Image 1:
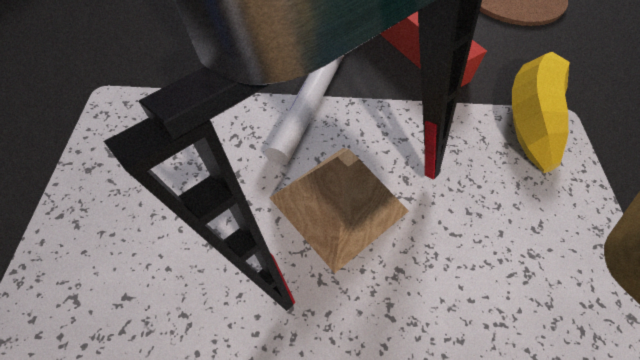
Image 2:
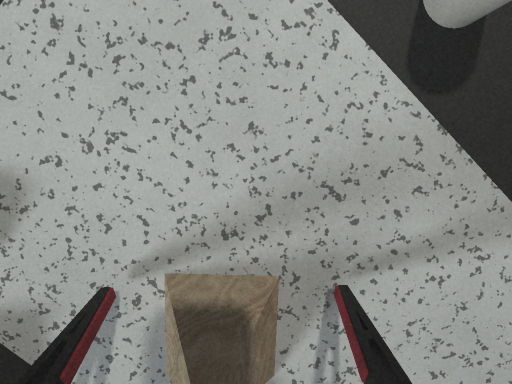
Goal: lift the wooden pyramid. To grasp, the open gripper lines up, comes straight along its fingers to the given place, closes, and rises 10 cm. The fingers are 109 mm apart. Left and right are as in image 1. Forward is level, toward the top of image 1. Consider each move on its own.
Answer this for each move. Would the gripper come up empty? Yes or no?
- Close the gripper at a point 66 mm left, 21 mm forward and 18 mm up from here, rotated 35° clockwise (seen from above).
Yes
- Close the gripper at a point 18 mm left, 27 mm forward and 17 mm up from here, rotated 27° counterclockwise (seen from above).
Yes
